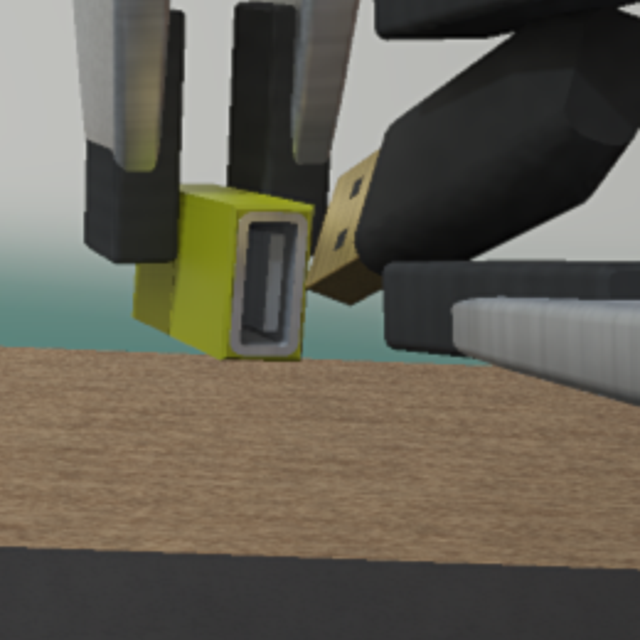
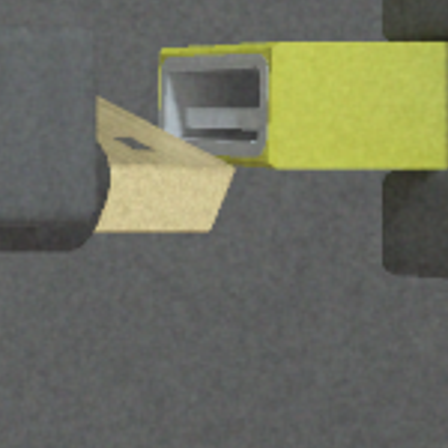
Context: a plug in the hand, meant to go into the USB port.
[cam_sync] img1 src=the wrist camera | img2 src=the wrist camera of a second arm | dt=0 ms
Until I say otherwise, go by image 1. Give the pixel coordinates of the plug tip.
(344, 241)
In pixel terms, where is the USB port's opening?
(268, 284)
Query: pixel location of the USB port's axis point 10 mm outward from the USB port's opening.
(318, 301)
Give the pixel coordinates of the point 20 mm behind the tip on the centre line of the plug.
(459, 169)
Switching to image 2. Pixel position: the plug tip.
(151, 161)
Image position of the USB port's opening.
(210, 105)
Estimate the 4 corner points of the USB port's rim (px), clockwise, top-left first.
(167, 70), (261, 67), (258, 142), (165, 138)
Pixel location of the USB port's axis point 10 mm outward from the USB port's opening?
(66, 105)
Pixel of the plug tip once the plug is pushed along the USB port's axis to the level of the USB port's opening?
(250, 161)
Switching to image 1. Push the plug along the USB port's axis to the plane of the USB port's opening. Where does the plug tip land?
(309, 232)
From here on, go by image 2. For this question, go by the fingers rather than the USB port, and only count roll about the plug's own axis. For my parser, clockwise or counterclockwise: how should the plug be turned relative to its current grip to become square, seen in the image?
counterclockwise
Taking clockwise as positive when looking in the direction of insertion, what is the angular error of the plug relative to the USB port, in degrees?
22°
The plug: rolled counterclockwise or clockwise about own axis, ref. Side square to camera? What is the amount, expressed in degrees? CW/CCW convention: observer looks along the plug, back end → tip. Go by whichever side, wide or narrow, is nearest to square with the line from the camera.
23 degrees clockwise
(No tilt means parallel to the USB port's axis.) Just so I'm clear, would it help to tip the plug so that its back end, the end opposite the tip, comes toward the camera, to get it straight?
No
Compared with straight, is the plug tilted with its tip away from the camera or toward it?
It's tilted with its tip away from the camera.
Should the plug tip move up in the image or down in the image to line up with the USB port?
up
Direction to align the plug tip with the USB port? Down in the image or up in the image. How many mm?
4 mm up
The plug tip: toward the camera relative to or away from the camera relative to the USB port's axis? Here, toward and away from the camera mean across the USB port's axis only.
toward
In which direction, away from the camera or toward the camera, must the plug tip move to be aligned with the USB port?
away
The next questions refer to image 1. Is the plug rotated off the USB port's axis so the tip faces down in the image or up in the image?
down
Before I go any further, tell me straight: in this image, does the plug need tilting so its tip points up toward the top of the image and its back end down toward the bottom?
Yes
